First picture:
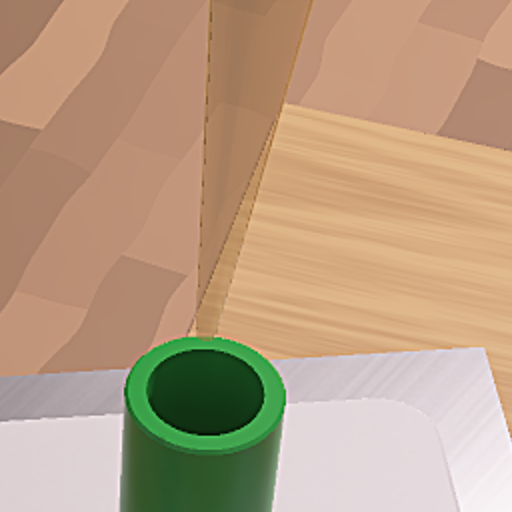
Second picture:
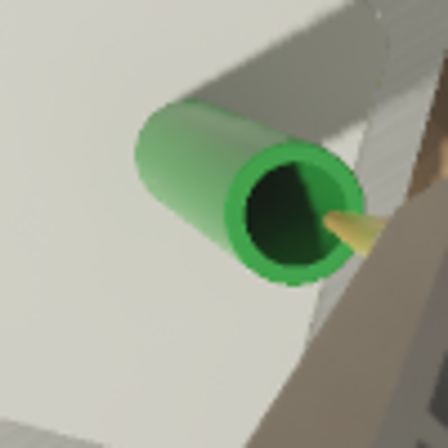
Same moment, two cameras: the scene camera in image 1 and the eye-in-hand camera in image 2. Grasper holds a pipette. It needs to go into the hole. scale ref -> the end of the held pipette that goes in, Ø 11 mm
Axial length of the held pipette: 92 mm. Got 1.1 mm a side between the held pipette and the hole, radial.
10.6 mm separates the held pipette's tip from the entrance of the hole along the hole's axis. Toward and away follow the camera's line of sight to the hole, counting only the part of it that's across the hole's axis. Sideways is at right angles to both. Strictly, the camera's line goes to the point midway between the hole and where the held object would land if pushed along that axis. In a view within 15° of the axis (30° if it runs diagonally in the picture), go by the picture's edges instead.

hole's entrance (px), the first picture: (205, 391)
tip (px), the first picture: (205, 333)
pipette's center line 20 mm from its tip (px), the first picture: (228, 195)
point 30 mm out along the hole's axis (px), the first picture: (222, 187)
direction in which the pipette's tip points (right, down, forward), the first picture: [-0.05, 0.61, 0.79]
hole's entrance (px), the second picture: (296, 214)
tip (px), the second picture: (333, 220)
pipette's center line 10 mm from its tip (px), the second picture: (359, 231)
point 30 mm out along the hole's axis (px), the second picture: (384, 260)
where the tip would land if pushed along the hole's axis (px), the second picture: (305, 206)
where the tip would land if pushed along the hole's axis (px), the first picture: (200, 401)

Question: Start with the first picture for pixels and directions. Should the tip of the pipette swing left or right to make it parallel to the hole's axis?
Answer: right

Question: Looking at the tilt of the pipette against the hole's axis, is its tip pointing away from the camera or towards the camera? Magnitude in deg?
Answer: 1° away

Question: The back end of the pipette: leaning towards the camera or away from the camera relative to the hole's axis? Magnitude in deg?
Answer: 1° towards

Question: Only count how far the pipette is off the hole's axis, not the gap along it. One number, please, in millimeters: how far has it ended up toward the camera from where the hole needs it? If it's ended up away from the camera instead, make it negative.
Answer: +1.4 mm

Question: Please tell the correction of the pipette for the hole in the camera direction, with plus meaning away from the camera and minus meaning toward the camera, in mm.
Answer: +1.4 mm

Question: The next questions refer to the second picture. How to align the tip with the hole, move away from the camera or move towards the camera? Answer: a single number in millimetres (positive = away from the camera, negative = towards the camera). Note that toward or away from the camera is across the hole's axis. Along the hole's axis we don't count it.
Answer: -0.5

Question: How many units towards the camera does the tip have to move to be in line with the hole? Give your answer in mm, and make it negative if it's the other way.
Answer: 0.5
